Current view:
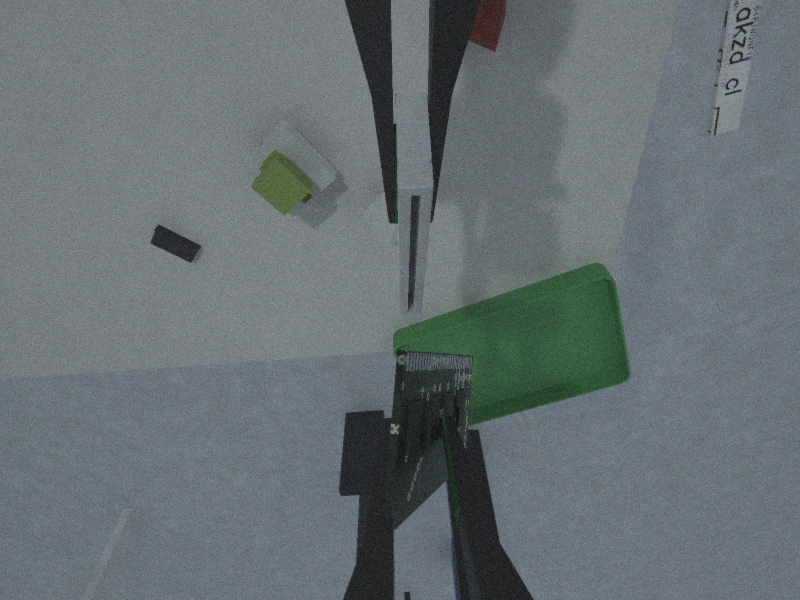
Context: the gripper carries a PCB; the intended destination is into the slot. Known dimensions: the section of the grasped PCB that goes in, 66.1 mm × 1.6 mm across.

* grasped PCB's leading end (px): [445, 353]
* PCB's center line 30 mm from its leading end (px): [436, 472]
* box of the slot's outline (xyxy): [407, 197, 420, 311]
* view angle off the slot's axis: 60°
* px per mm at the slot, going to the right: 3.3
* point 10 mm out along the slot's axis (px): [413, 296]
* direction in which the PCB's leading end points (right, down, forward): [0.09, -0.99, 0.11]
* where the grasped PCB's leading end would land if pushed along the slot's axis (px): [437, 255]
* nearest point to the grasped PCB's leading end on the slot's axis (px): [416, 361]
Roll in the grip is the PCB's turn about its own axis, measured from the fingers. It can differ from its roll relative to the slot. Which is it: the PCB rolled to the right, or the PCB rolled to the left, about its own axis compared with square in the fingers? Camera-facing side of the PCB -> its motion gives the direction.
left
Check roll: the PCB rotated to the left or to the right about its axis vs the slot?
left
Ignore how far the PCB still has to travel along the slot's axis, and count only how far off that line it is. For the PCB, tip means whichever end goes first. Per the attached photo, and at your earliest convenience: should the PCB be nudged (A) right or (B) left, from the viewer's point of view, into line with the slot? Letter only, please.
B
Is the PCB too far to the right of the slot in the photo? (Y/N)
Y
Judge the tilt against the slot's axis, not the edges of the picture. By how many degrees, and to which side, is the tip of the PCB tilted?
8° to the right
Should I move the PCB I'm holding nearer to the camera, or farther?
I should move it farther.
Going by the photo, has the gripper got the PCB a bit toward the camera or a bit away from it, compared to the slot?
A bit toward the camera, 5.5 mm.
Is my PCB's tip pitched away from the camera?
No.
